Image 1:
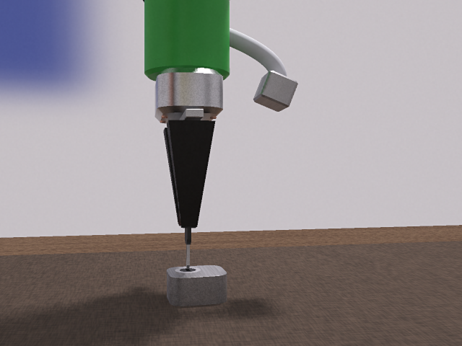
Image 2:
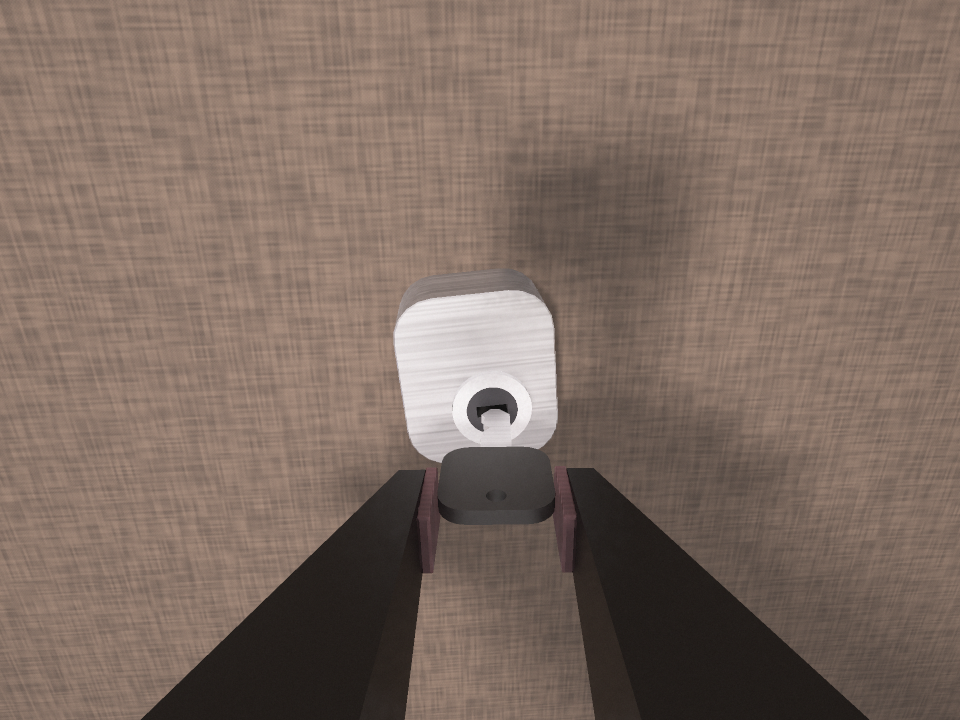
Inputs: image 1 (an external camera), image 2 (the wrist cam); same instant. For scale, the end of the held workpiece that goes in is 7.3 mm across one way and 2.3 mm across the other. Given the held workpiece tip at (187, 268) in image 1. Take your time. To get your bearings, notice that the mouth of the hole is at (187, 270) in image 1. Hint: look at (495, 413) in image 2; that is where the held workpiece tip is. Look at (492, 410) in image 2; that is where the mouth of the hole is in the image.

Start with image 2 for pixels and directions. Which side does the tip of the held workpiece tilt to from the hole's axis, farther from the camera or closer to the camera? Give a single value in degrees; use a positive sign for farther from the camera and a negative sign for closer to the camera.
1.5
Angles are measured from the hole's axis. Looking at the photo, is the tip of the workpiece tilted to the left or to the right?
To the right.
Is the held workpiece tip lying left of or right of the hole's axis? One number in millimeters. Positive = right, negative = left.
0.6
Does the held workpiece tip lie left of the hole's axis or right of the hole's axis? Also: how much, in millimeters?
right, 0.6 mm
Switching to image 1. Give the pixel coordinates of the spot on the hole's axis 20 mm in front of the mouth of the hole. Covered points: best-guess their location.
(187, 245)
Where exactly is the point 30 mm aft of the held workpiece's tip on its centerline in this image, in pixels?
(187, 231)
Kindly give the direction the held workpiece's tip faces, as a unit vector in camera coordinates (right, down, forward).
[0.00, 1.00, -0.02]
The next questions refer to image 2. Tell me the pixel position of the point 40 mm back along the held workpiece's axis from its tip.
(496, 508)
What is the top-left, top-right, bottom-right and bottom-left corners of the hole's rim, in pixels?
(476, 407), (507, 403), (508, 413), (477, 417)
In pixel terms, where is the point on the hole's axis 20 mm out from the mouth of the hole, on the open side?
(499, 451)
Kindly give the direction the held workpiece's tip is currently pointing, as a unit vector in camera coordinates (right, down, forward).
[0.02, -0.37, 0.93]
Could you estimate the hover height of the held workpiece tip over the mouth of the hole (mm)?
1.5 mm
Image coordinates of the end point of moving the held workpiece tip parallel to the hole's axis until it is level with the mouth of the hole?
(494, 410)
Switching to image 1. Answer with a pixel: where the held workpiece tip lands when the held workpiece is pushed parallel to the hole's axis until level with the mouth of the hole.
(187, 270)
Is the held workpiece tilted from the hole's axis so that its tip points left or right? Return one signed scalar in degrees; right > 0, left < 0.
-0.5
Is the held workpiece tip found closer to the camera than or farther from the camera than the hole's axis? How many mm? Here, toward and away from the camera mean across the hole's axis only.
closer, 0.6 mm
